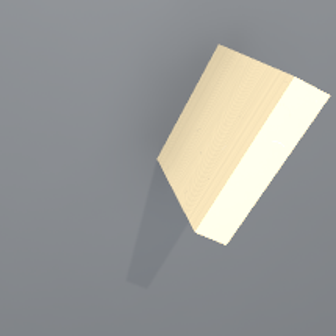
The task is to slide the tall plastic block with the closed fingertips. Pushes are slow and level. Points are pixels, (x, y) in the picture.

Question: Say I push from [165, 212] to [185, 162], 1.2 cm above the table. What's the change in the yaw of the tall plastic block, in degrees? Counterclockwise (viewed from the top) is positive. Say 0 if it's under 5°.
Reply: 0
